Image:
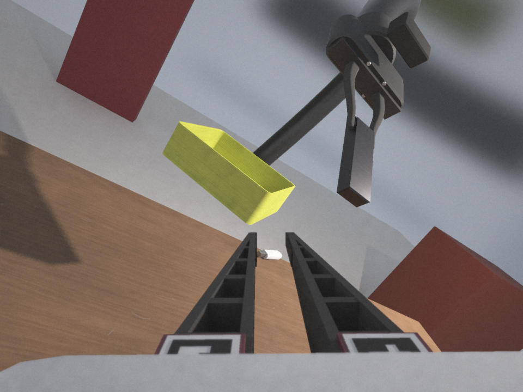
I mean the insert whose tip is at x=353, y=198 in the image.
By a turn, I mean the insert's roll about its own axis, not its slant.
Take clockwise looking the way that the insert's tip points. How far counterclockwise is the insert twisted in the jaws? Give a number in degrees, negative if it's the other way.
-5
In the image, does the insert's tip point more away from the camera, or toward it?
Toward
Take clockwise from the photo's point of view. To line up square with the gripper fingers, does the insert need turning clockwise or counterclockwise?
Clockwise
